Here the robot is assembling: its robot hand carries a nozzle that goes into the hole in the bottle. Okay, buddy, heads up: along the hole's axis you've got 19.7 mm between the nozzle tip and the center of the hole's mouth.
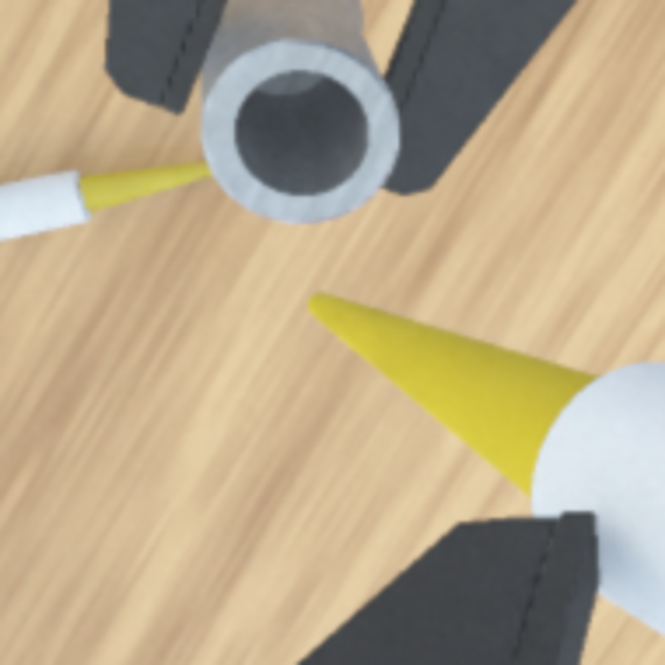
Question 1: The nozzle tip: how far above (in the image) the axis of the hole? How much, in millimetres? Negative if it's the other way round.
-9.3
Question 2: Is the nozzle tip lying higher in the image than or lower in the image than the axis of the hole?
Lower
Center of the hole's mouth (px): (302, 133)
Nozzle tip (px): (319, 304)
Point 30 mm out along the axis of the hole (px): (323, 223)
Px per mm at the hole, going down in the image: 11.4
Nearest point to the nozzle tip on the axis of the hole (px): (315, 189)
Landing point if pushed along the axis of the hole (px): (306, 238)
